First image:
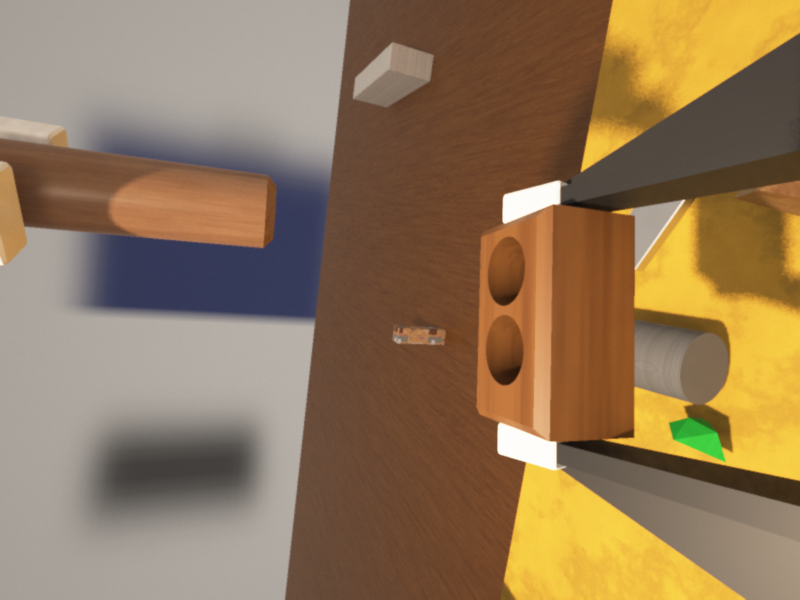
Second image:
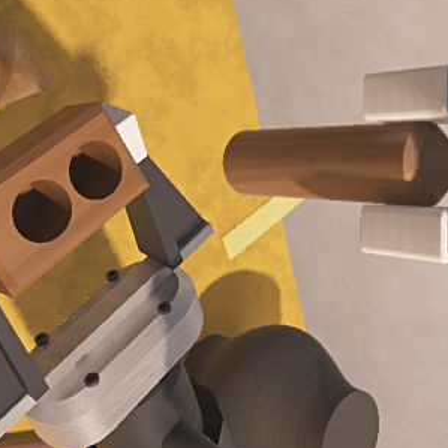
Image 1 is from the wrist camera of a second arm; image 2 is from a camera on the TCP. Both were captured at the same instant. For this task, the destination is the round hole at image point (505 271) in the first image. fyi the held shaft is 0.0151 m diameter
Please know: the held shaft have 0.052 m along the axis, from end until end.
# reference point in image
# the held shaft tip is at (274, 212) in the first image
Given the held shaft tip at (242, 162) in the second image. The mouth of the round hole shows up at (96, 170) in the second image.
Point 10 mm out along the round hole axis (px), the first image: (469, 268)
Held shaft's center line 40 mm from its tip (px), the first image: (48, 187)
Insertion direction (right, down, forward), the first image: [0.95, 0.06, 0.31]
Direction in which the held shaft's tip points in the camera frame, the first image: [0.95, 0.06, 0.31]
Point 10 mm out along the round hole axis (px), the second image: (113, 170)
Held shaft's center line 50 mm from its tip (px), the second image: (427, 163)
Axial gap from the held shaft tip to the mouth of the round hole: 57.2 mm
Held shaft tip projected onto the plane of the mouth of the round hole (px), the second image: (119, 161)
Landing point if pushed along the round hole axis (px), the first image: (510, 239)

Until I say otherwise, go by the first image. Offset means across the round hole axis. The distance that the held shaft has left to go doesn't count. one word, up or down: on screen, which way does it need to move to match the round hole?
down

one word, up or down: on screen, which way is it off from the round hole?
up

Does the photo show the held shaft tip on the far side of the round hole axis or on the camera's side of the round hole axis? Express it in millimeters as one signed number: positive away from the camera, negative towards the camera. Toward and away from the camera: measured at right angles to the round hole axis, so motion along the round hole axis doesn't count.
-0.5
